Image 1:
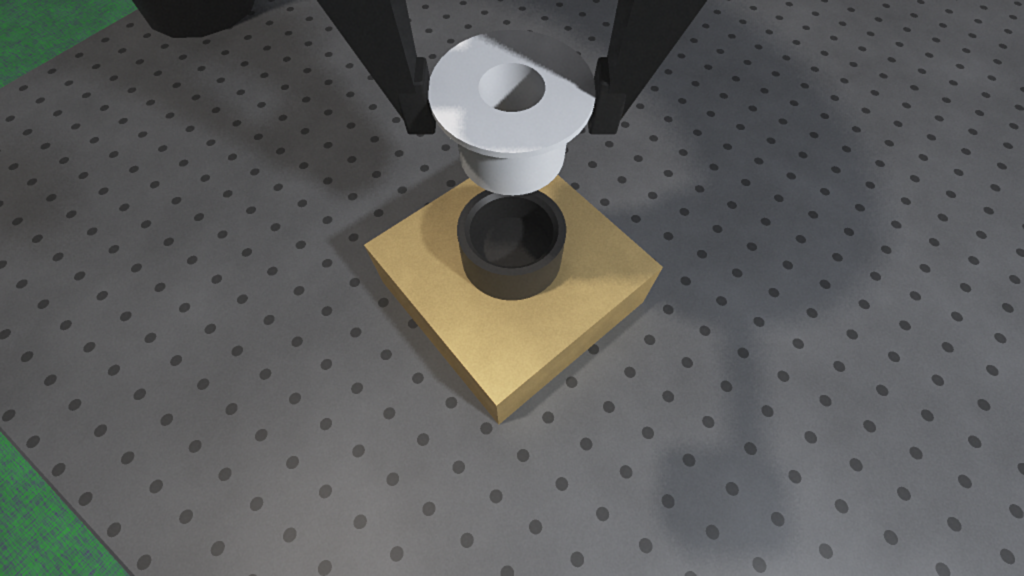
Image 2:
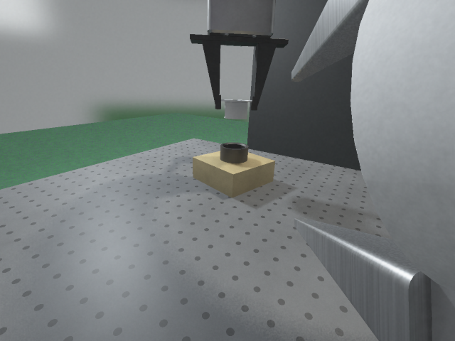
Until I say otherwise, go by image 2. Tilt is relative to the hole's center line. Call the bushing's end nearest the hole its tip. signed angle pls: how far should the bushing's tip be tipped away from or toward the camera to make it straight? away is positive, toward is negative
+3°

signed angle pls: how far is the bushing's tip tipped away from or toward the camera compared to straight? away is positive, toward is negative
-3°
